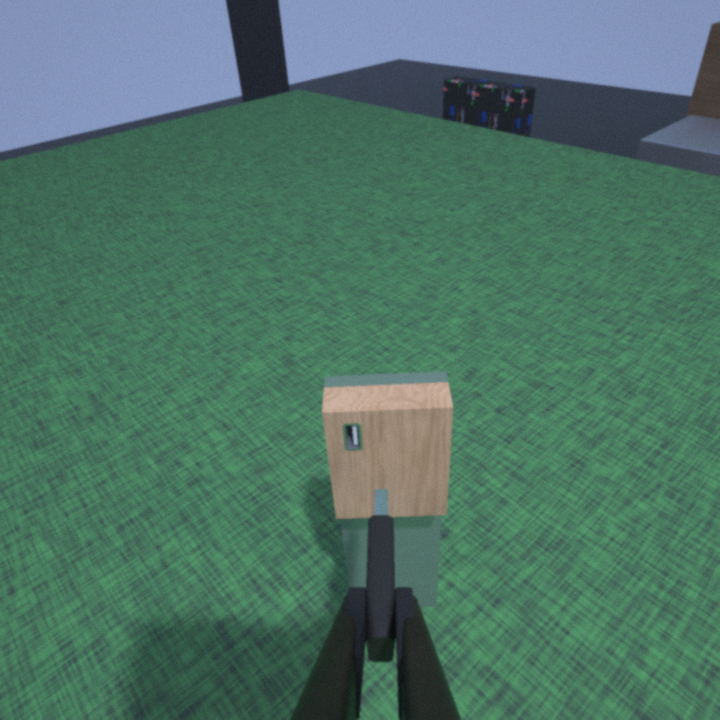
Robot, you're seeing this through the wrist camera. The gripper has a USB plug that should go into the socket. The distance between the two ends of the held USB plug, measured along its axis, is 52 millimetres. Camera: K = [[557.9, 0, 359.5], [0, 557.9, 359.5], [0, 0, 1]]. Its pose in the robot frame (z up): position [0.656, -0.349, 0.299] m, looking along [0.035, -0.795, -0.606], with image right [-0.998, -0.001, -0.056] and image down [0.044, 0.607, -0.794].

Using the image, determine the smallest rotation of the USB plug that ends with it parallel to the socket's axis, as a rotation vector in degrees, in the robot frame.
[-5, 0, 2]
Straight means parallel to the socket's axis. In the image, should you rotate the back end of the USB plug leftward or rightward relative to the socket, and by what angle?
Rightward, 2°
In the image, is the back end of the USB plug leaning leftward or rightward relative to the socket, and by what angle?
Leftward, 2°
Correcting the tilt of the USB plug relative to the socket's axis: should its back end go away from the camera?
Yes
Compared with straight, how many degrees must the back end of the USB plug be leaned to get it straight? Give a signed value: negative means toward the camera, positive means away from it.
+5°
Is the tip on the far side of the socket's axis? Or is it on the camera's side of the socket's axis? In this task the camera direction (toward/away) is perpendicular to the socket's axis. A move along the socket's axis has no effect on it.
Far side
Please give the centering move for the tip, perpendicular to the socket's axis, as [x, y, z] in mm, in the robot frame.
[9.8, 0.0, 5.2]
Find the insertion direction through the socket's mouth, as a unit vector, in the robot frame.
[0.00, -1.00, 0.00]
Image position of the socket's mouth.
(352, 437)
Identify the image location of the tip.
(381, 501)
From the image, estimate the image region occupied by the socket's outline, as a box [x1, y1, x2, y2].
[345, 425, 360, 449]
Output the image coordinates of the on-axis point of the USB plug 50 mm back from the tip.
(380, 641)
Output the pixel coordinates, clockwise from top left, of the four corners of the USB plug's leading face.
(374, 488), (387, 488), (388, 513), (375, 513)
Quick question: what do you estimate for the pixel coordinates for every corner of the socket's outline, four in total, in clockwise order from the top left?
(345, 425), (358, 425), (360, 448), (347, 449)
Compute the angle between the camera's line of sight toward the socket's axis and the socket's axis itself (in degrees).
45°
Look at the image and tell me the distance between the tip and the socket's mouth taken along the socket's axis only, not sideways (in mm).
26 mm
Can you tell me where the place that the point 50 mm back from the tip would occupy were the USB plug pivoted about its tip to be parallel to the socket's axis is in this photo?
(386, 649)
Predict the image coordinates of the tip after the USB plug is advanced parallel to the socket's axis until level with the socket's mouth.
(379, 446)
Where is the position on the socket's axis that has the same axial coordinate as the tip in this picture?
(351, 492)
